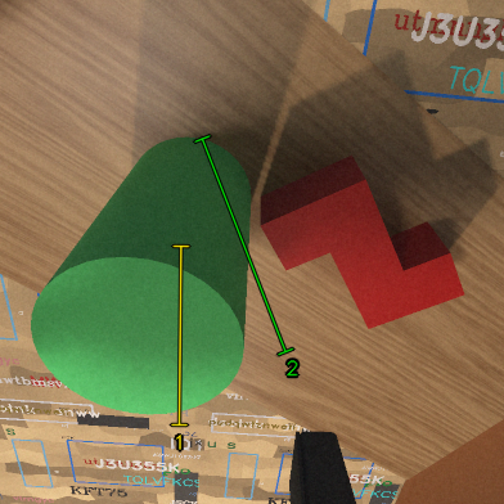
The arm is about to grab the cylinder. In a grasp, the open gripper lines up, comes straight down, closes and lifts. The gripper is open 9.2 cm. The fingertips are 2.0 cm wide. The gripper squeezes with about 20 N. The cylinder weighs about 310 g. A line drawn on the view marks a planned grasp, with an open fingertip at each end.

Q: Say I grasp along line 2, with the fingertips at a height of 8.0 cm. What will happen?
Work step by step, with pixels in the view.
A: Open fingertips: (202, 138) and (285, 351)
Way in: clear.
The fingers overlap it by 2.9 cm from their tips.
They meet a corner or a slope.
That's too steep for friction to hold.
Answer: It slips out as the fingers close.
